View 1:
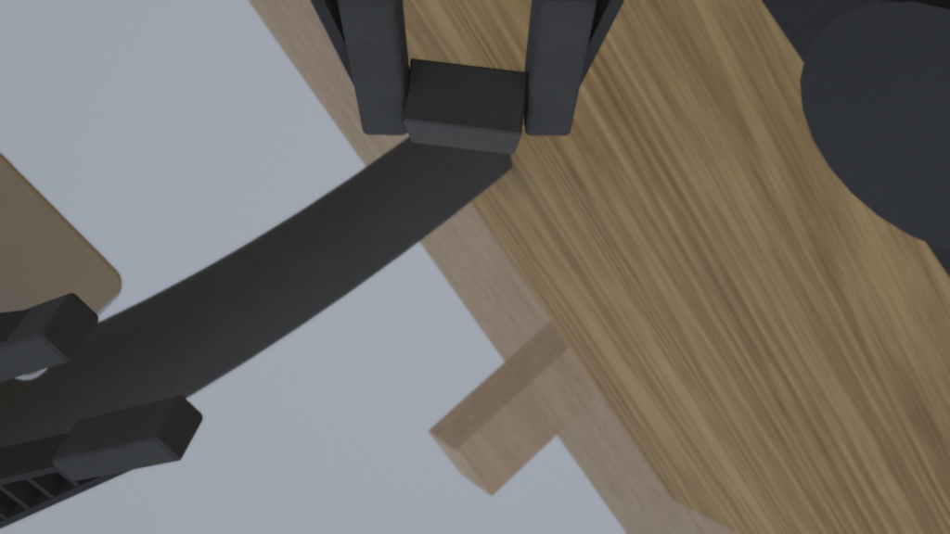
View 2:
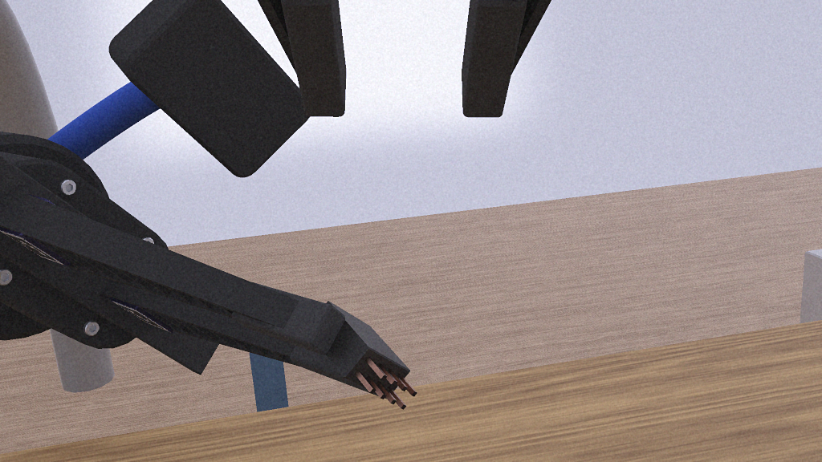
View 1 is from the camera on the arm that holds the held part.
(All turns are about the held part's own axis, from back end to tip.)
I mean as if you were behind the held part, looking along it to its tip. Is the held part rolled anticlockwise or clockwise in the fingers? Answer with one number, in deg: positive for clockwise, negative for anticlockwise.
7

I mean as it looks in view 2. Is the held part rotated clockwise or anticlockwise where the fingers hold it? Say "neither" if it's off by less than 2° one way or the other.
anticlockwise
